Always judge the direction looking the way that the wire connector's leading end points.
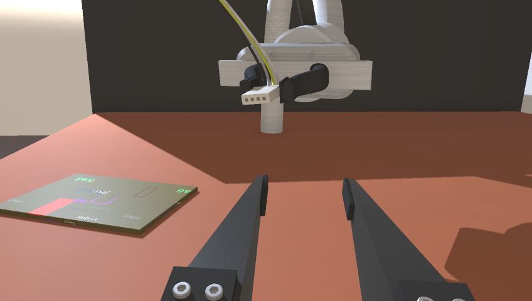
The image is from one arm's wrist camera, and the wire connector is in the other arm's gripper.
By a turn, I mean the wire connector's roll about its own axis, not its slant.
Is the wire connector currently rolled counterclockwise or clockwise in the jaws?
Clockwise

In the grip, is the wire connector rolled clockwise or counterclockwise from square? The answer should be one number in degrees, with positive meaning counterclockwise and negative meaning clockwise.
-6
